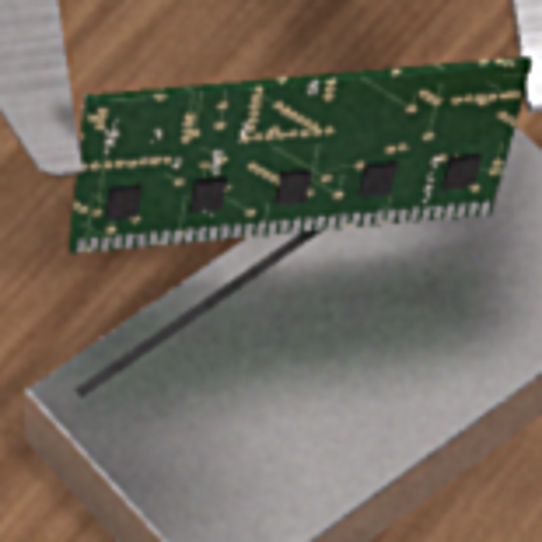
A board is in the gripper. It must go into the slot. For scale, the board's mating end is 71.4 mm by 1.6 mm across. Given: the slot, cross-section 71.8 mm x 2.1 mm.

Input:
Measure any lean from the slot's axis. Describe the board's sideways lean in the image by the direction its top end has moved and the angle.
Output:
Right, 2°
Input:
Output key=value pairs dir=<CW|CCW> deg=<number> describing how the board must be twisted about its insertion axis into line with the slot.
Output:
dir=CCW deg=30
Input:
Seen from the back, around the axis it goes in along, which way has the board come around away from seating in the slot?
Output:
Clockwise
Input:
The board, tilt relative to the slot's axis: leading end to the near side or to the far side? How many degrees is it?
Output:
4 degrees to the near side
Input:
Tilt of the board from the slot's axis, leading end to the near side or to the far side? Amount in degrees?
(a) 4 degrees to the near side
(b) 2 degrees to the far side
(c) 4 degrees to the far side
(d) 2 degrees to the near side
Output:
a
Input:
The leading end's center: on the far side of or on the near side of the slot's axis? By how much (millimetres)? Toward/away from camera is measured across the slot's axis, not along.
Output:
5.4 mm to the far side
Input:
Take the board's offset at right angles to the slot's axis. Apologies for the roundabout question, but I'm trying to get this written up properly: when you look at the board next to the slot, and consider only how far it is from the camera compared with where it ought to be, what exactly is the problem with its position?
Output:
It's too far from the camera
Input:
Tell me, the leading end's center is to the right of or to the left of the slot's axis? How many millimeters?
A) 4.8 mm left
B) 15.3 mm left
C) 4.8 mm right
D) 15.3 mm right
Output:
C
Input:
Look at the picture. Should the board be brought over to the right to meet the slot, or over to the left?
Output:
left
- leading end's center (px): (280, 230)
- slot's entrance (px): (245, 278)
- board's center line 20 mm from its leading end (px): (294, 158)
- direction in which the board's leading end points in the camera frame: [-0.04, 0.55, 0.83]
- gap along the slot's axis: 7.4 mm
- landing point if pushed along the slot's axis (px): (277, 254)
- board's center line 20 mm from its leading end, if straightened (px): (288, 164)
